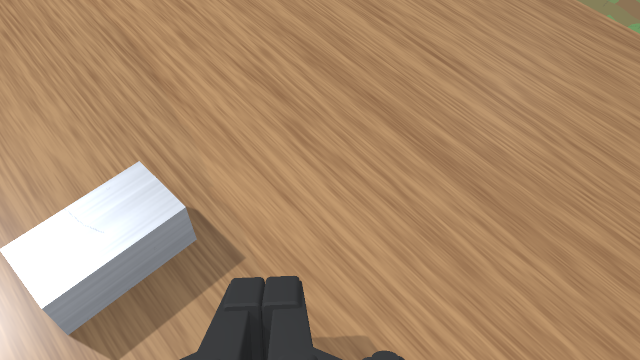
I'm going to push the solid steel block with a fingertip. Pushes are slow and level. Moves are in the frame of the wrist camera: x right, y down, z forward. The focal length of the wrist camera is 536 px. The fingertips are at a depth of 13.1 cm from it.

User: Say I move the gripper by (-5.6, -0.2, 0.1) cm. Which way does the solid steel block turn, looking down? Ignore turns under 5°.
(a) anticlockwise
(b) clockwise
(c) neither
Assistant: b

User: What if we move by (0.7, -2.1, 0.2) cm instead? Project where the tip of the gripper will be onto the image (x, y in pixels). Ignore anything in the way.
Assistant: (295, 231)

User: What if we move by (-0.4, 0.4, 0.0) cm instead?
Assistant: (251, 333)

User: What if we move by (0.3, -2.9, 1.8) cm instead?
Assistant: (283, 196)

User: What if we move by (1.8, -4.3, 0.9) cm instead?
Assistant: (338, 145)
